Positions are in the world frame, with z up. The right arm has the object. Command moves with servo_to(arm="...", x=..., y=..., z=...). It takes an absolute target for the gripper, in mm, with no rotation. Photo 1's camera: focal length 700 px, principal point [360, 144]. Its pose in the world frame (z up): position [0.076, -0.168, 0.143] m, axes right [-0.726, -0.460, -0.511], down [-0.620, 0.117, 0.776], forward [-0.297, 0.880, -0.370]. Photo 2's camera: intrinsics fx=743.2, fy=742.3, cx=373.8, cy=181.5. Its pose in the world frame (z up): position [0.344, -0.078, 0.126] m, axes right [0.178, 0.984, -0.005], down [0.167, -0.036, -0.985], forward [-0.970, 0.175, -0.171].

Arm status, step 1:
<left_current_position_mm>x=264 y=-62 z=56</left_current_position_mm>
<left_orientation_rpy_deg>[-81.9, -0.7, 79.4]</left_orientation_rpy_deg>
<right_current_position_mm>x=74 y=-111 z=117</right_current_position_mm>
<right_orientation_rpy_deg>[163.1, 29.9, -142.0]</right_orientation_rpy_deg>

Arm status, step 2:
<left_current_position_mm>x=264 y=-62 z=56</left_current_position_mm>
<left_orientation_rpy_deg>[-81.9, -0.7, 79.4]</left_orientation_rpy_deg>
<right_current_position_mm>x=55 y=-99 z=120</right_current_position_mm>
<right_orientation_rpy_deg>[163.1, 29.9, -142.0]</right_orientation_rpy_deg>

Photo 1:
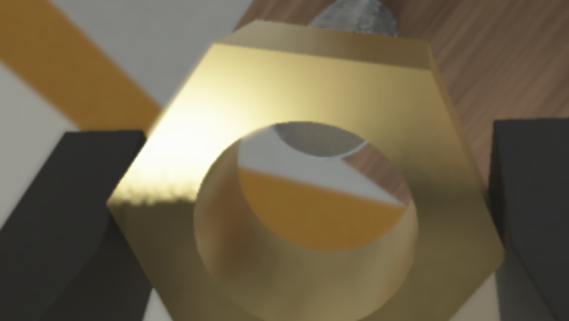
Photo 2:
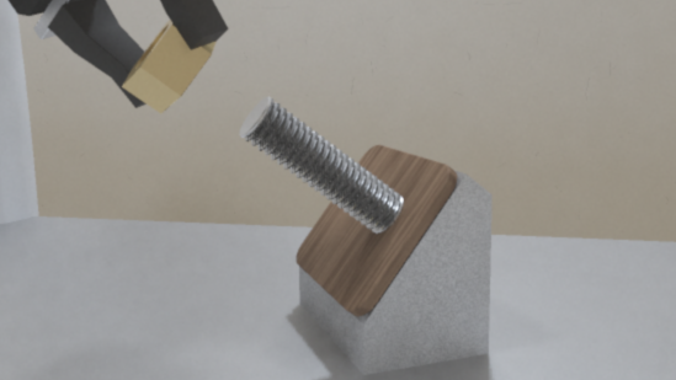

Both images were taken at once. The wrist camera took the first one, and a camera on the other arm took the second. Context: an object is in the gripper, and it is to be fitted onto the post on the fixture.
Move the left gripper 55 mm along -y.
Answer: servo_to(arm="left", x=264, y=-117, z=56)
